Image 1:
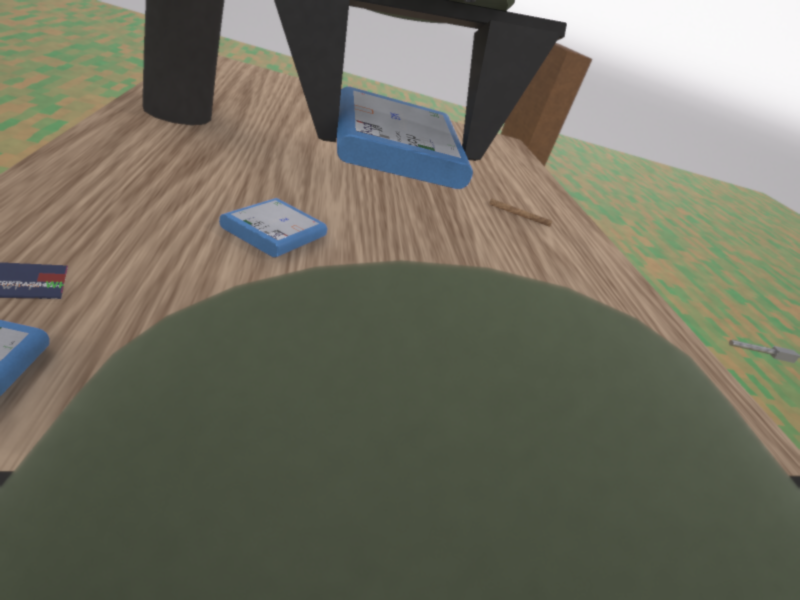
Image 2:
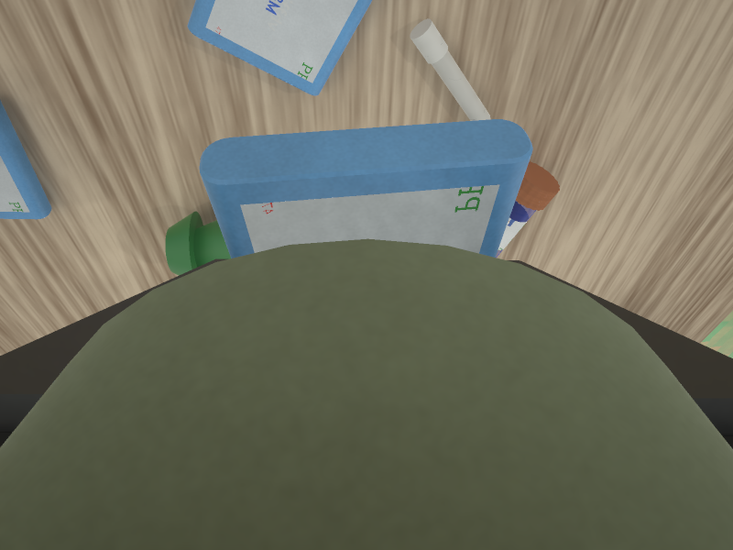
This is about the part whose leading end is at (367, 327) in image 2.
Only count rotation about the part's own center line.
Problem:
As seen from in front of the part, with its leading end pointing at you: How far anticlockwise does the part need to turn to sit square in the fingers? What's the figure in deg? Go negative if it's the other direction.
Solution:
+7
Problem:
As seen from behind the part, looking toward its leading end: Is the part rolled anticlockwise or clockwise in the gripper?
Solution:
anticlockwise
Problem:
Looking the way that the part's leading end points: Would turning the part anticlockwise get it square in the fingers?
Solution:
no
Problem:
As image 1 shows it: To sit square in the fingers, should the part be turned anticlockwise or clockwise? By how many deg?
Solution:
anticlockwise, 7°
